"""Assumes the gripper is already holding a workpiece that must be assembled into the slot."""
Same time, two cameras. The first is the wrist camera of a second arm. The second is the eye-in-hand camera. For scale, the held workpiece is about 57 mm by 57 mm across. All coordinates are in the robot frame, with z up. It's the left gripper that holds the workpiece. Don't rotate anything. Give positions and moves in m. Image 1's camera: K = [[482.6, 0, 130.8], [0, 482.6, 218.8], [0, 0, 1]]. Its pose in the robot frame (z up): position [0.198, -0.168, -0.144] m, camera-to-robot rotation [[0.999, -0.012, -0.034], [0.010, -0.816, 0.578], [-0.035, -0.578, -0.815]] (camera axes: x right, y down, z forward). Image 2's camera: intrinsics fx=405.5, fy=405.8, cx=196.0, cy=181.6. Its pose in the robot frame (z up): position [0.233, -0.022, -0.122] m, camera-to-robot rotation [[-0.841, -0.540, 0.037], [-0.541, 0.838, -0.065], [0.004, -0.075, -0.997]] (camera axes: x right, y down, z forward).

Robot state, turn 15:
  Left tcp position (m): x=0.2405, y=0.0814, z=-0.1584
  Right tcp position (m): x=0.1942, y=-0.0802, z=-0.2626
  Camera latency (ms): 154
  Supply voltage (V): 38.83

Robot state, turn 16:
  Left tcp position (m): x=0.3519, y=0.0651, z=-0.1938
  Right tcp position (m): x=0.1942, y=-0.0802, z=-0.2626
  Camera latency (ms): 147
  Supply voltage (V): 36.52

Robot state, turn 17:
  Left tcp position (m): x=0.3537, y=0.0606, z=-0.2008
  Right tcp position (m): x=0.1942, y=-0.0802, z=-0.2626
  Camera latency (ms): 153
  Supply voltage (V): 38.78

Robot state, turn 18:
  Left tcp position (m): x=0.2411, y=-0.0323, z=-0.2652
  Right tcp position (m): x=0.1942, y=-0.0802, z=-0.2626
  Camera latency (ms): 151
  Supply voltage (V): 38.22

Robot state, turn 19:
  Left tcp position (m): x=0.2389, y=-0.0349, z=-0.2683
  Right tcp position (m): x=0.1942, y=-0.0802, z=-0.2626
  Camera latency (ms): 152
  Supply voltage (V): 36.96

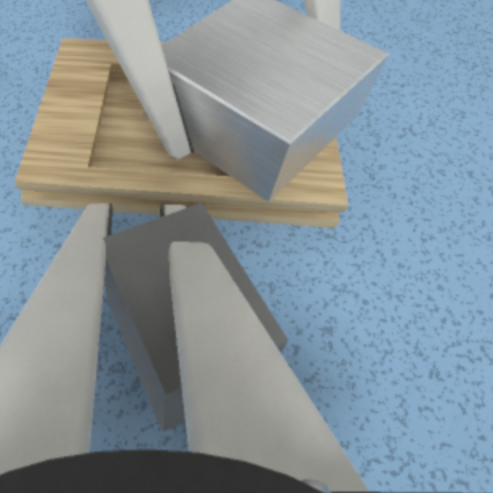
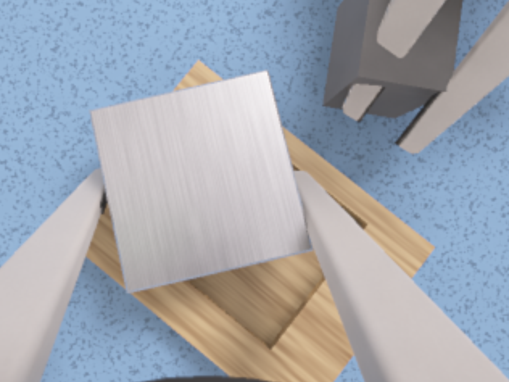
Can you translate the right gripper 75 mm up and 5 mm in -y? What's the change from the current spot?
x=0.0000, y=-0.0050, z=0.0750
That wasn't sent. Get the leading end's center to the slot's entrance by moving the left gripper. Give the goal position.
x=0.2109, y=-0.0312, z=-0.2695
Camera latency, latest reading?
152 ms
